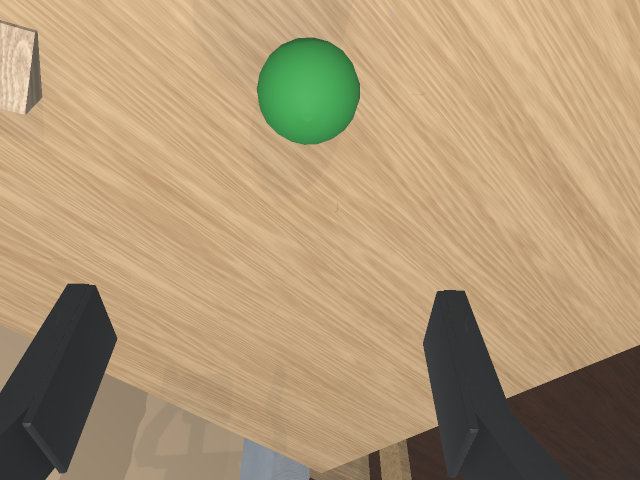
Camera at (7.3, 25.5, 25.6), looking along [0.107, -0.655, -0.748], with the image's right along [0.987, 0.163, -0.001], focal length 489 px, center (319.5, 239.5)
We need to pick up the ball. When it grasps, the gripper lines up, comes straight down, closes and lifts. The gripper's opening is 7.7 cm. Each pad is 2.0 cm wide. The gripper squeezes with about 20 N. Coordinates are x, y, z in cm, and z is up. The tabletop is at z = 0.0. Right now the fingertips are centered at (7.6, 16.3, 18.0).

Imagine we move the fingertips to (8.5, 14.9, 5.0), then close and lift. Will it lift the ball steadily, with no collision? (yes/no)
no

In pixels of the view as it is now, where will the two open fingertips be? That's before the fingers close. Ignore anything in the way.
(224, 114) and (393, 117)

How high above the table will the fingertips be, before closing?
5.0 cm
